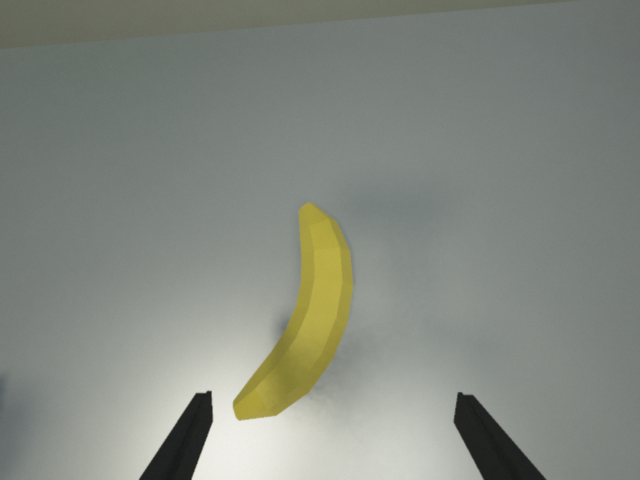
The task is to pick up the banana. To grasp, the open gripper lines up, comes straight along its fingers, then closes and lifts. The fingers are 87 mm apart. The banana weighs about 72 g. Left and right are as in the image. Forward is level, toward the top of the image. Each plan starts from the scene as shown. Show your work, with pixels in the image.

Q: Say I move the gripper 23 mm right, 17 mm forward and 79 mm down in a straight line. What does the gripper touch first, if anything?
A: Path of the gripper's tip: [335, 405] to [362, 347]
Height above the table: 89 mm to 10 mm
After 64 mm, a finger hits the banana at [277, 366].
Answer: The banana

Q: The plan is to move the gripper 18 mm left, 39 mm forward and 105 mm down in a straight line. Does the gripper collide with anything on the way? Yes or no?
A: Path of the gripper's tip: [335, 405] to [296, 313]
Height above the table: 89 mm to -16 mm
After 94 mm, a finger hits the table at [370, 331].
Answer: Yes

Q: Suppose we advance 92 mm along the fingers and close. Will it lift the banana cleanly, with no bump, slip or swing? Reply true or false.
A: Open fingertips: [255, 298] and [394, 300]
Their height above the table: 9 mm
Way in: clear.
The fingers overlap it by 25 mm from their tips.
Width at the pads: 35 mm
Once gripped, the pads press on it about 15° from head-on.
Weight: about 72 g
Center of mass: [310, 311]
The pads can hold that.
Answer: true

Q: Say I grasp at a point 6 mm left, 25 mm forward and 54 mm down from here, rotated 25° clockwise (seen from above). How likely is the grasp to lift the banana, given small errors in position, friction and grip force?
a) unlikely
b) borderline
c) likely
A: Open fingertips: [244, 298] and [391, 372]
Their height above the table: 35 mm
Way in: clear.
Between the pads: nothing. They close 4 mm short of it.
Answer: a
